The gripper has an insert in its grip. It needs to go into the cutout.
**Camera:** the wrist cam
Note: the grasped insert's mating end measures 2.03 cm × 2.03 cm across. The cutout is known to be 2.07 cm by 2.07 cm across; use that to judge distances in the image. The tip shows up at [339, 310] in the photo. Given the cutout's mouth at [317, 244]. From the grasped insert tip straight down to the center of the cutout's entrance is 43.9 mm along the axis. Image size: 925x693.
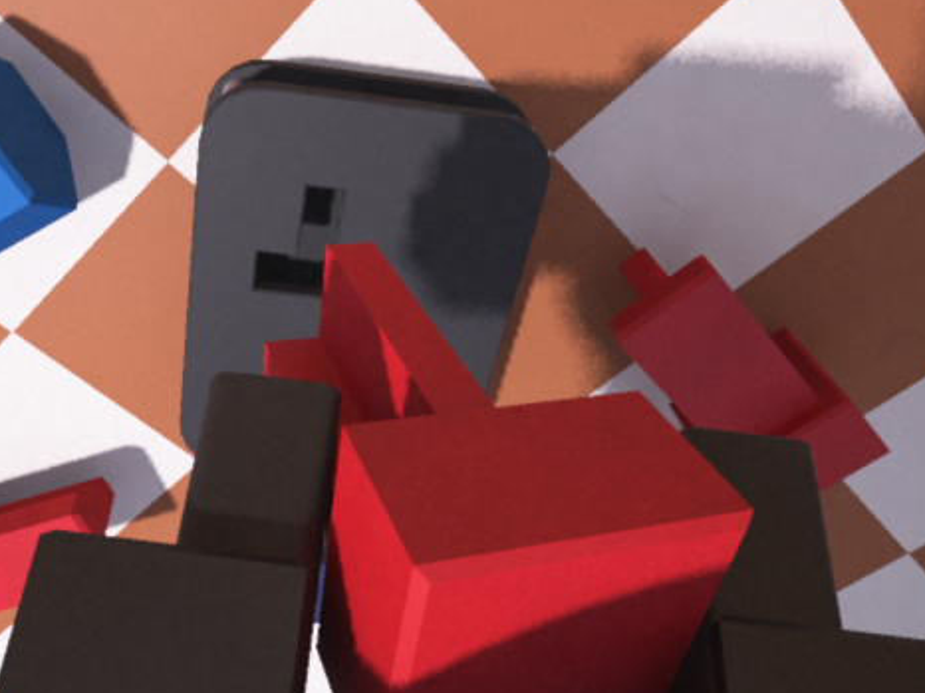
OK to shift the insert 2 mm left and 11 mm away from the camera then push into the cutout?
No. Tilt the insert's tail end 14 degrees left and 3 degrees towards the camera, pivoting on its tip. Roll it 4 degrees clockwise, as seen from its tail end. Then make that move, and slide it straight in.

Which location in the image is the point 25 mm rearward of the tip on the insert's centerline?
[408, 425]

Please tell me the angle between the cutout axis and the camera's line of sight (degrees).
26

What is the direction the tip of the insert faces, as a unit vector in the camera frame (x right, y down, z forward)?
[-0.28, -0.58, 0.76]

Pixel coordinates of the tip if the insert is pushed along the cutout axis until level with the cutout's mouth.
[326, 181]
